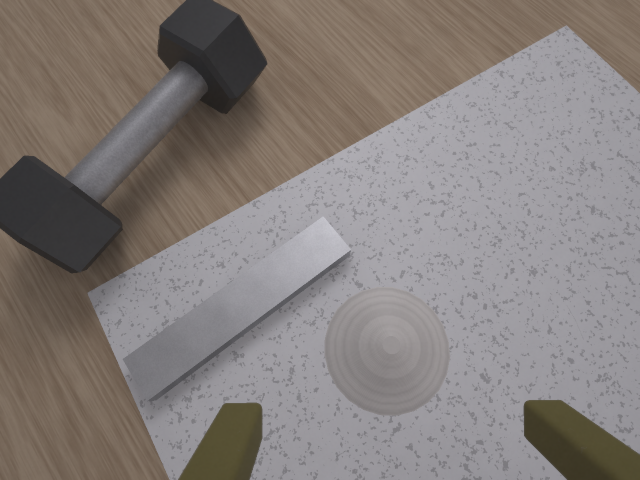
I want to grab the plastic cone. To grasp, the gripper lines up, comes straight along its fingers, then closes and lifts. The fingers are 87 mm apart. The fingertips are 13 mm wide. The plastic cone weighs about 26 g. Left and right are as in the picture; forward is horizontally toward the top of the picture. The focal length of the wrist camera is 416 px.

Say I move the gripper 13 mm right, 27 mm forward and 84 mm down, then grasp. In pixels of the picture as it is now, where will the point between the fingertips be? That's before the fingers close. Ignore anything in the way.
[389, 354]

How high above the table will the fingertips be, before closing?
10 mm

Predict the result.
It slips out of the fingers as they lift.

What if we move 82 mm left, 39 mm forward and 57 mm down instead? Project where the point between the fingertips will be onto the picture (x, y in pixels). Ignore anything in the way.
[206, 325]
